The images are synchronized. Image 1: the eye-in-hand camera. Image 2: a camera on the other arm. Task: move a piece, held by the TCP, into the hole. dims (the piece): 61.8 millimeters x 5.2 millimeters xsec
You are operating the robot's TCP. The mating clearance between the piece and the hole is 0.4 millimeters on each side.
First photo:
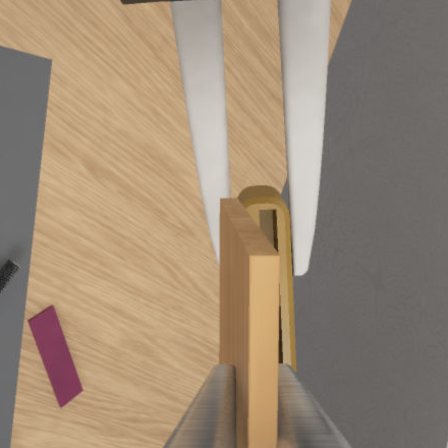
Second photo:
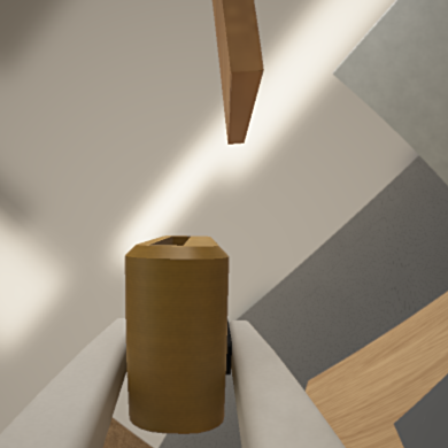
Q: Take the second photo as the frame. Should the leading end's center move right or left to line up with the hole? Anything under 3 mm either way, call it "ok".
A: left
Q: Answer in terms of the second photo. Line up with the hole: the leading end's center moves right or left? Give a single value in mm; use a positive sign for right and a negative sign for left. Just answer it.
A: -14.5
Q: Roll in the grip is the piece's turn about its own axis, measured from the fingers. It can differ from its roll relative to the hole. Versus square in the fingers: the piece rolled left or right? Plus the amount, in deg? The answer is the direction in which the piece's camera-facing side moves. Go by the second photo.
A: 3° left
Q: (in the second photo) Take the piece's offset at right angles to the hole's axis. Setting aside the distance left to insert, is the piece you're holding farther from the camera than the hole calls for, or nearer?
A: Nearer
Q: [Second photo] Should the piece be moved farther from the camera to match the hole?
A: Yes
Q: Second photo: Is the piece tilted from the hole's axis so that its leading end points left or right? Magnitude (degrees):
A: 6° right
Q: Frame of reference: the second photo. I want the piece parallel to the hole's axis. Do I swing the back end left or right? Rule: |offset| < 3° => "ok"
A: right
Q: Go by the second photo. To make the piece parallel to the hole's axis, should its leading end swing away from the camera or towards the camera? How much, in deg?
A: 0°
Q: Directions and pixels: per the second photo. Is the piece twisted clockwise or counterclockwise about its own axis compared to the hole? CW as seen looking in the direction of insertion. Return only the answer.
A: clockwise
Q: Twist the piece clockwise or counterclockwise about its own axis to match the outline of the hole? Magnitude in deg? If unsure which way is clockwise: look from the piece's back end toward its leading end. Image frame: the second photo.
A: 3° counterclockwise
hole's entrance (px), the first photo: (271, 297)
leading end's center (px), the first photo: (227, 299)
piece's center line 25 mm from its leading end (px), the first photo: (236, 330)
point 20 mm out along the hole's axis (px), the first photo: (275, 318)
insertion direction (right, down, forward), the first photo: [0.10, -0.11, 0.99]
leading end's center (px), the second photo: (240, 119)
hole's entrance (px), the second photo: (176, 239)
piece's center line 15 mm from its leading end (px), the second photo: (233, 59)
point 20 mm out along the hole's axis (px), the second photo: (177, 158)
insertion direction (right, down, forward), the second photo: [-0.02, 0.99, 0.12]
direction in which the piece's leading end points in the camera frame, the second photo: [0.09, 0.99, 0.13]
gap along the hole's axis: 27.9 mm
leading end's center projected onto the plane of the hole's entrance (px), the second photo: (238, 241)
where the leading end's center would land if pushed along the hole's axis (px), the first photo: (229, 272)
